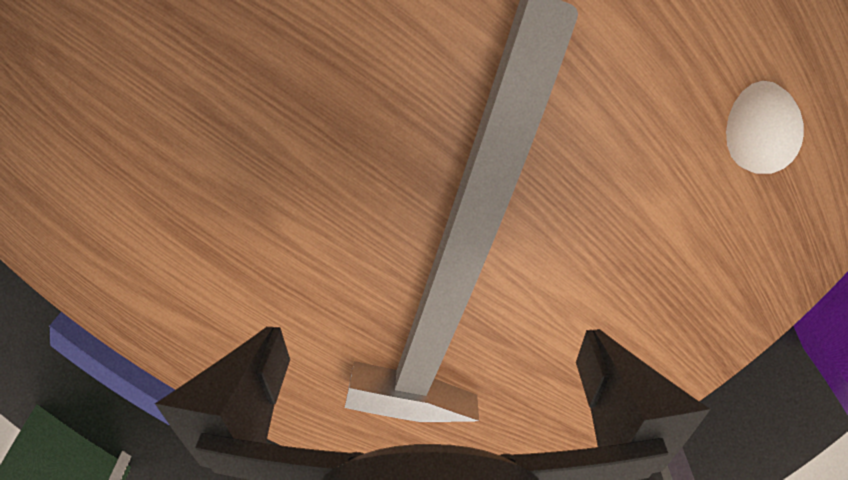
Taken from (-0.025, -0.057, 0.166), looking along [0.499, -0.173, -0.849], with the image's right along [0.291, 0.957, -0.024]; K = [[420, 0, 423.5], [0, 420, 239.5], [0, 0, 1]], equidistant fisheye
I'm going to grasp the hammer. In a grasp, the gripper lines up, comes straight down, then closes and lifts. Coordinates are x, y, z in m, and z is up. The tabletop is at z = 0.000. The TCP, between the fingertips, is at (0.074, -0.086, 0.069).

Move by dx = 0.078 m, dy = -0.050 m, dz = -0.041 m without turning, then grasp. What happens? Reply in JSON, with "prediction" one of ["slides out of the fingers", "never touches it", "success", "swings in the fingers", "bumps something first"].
{"prediction": "never touches it"}

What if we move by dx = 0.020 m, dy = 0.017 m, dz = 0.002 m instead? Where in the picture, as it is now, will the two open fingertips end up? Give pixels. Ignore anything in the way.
(351, 378) and (625, 373)

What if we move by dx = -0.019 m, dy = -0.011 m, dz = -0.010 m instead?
(244, 290) and (539, 295)

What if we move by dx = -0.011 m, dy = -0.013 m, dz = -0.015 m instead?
(255, 298) and (533, 303)

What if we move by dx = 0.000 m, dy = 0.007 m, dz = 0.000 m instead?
(303, 340) and (599, 340)
